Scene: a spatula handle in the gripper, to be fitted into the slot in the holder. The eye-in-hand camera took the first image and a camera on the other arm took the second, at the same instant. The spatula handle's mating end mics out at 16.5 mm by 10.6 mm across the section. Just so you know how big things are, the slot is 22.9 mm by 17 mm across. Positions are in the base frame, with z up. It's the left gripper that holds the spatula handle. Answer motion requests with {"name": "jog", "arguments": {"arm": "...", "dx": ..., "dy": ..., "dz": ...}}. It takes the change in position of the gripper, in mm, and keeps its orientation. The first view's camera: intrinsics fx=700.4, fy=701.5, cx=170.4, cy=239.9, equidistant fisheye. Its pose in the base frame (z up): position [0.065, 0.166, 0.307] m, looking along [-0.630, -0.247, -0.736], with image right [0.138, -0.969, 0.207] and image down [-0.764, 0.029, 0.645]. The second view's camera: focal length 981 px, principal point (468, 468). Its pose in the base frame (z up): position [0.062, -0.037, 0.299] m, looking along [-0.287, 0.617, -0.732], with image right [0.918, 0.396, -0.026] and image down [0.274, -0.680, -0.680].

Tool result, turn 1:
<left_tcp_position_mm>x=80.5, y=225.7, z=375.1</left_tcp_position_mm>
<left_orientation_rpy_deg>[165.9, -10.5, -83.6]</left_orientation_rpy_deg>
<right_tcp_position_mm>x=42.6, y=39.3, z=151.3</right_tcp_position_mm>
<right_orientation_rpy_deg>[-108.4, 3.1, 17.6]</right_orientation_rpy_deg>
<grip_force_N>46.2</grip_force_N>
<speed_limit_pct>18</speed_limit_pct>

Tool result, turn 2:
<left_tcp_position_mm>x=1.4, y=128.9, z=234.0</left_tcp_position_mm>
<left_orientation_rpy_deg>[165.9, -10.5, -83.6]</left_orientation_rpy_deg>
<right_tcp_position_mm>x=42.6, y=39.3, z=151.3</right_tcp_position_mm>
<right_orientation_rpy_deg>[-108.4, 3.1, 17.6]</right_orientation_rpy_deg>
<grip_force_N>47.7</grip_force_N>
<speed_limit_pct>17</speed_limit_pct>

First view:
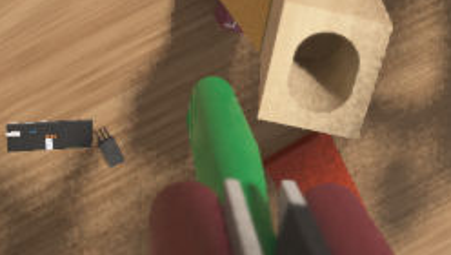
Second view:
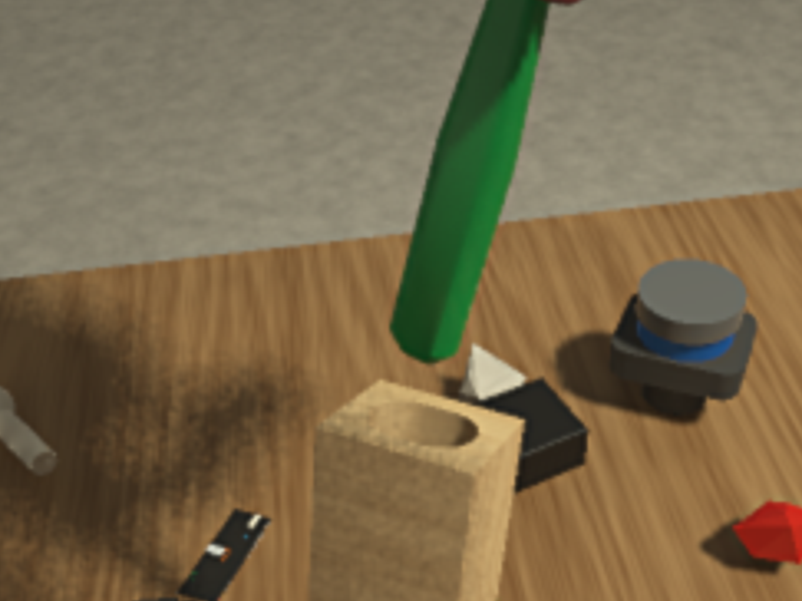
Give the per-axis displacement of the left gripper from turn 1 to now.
x=-79.1, y=-96.8, z=-141.1

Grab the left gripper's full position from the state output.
x=1.4, y=128.9, z=234.0
